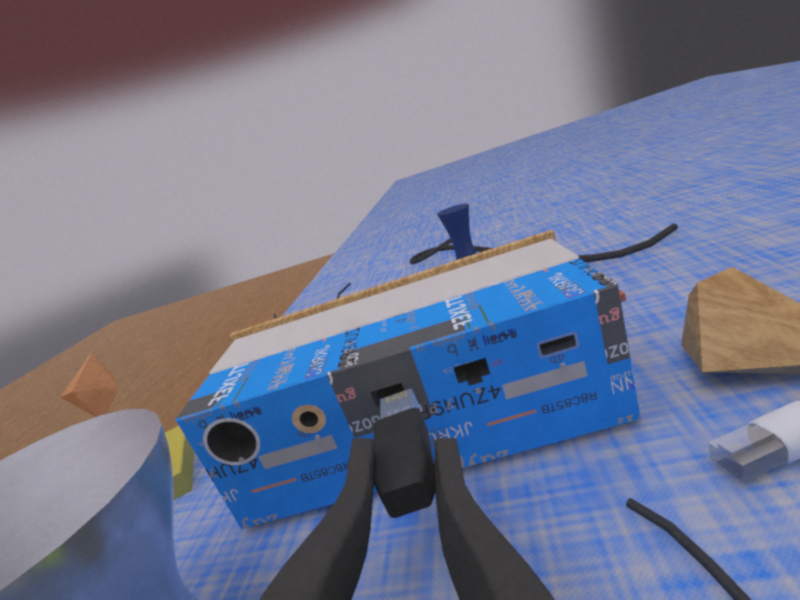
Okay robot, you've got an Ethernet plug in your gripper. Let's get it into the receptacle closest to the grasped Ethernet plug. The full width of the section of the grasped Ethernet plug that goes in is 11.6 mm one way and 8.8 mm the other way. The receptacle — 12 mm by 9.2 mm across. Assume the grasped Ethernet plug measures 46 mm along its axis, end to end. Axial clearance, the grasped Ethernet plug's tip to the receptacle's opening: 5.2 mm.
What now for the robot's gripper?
Turn the Ethernet plug 3° clockwise, as seen from its back end. Shift the Ethernet plug 4 mm left and 1 mm away from the camera. Then slide it straight in.
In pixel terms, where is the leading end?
[399, 401]
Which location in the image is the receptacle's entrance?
[388, 395]
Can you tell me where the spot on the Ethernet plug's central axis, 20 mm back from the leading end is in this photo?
[401, 436]
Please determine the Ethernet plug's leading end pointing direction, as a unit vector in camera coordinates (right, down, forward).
[-0.04, -0.33, 0.94]
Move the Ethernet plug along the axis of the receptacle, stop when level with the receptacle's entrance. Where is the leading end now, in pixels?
[399, 393]
